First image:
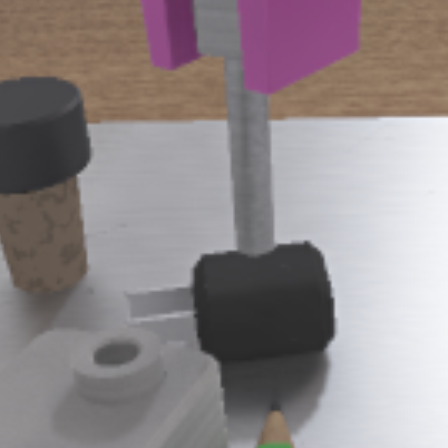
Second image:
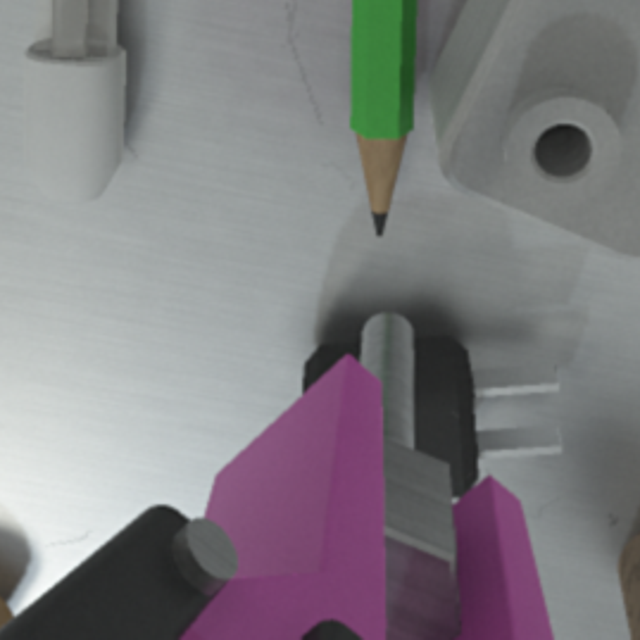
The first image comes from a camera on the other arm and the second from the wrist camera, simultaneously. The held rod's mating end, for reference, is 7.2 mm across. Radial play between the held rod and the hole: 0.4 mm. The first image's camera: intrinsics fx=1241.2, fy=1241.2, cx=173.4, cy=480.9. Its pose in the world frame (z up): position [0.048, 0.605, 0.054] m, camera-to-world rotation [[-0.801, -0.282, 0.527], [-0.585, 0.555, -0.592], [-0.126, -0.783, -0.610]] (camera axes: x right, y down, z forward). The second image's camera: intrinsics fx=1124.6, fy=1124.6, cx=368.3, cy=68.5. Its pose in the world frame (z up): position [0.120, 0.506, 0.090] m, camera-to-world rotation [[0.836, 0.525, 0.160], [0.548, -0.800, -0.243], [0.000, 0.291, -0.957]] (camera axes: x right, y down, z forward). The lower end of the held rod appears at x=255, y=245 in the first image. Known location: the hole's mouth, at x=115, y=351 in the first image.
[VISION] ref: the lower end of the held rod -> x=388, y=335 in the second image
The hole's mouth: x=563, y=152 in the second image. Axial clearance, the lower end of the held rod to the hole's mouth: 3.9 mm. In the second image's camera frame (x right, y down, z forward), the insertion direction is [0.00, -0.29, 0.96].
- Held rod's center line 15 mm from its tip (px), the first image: x=251, y=169
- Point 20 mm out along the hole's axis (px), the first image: x=96, y=245
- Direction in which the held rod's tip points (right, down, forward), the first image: [0.09, 0.76, 0.64]
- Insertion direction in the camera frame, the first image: [0.13, 0.78, 0.61]
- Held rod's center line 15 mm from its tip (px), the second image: x=385, y=391
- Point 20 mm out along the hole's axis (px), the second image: x=591, y=211
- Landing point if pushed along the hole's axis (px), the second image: x=387, y=321
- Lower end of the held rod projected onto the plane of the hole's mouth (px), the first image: x=257, y=264

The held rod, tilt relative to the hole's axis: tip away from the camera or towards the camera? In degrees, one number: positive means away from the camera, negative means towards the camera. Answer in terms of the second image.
3

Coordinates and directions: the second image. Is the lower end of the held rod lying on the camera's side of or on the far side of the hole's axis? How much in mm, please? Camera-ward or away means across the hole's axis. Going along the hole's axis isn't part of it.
21 mm to the far side

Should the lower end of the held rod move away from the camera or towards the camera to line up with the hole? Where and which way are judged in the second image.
Towards

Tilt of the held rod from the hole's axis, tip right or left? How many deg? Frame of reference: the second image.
2° right

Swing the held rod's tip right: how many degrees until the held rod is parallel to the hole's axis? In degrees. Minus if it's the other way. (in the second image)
-2

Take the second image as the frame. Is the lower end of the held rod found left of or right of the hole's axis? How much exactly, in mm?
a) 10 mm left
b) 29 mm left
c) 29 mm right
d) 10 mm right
b
